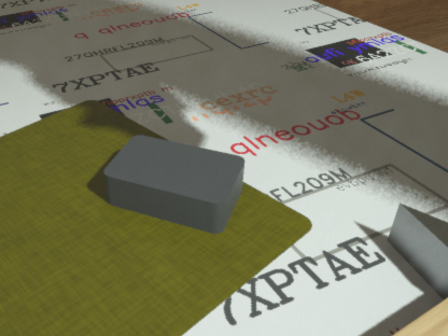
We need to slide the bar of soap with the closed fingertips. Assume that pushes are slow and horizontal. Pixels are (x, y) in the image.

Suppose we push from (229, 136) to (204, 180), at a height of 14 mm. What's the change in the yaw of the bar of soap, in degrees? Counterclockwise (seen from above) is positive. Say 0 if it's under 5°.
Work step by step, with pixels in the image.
In the image, it goes mostly down.
The center of mass is at (174, 180).
The push's line passes right of the center of mass.
Pushing down, right of the center of mass, turns it clockwise.
Answer: -31
